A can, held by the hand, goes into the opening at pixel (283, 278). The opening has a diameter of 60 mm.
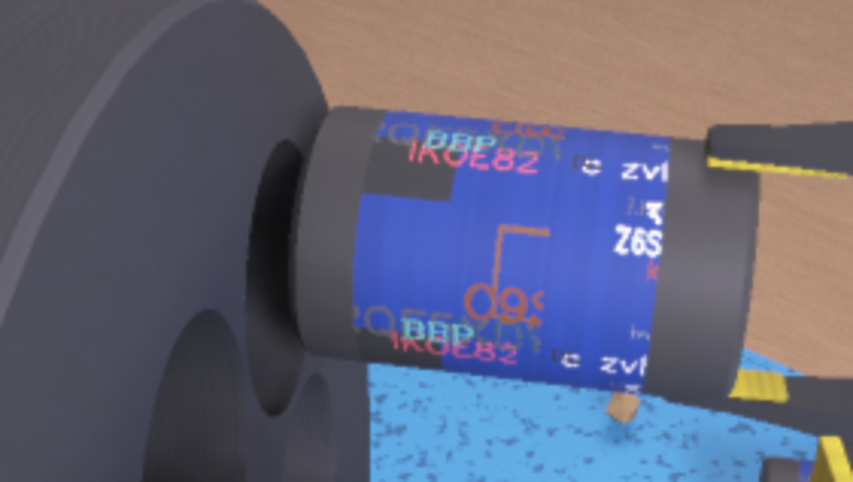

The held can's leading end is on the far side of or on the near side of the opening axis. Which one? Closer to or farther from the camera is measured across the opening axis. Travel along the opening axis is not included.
far side
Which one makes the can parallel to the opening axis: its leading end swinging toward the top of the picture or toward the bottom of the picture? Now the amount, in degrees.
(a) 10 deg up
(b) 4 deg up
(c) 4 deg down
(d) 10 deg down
c
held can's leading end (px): (321, 230)
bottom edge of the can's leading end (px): (309, 346)
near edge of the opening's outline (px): (245, 279)
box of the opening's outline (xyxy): [245, 140, 314, 417]
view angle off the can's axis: 77 deg
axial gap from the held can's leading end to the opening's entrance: 3.2 mm
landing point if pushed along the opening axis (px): (307, 229)
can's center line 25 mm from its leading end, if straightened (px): (427, 235)
